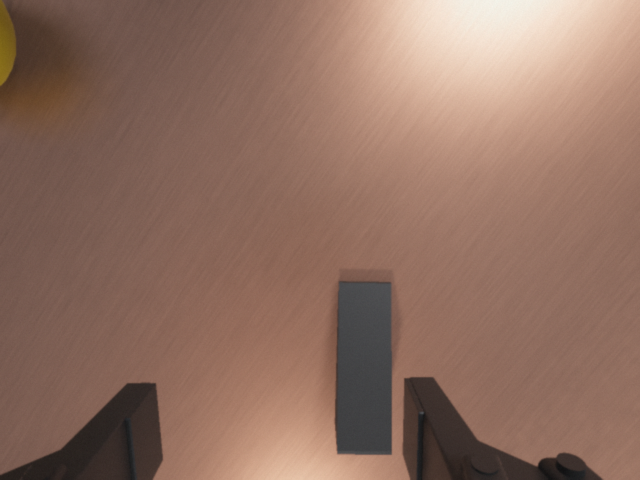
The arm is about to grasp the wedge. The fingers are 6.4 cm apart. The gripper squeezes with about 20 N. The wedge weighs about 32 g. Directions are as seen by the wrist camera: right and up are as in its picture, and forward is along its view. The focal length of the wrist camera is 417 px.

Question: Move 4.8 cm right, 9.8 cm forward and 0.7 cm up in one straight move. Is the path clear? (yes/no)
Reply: yes
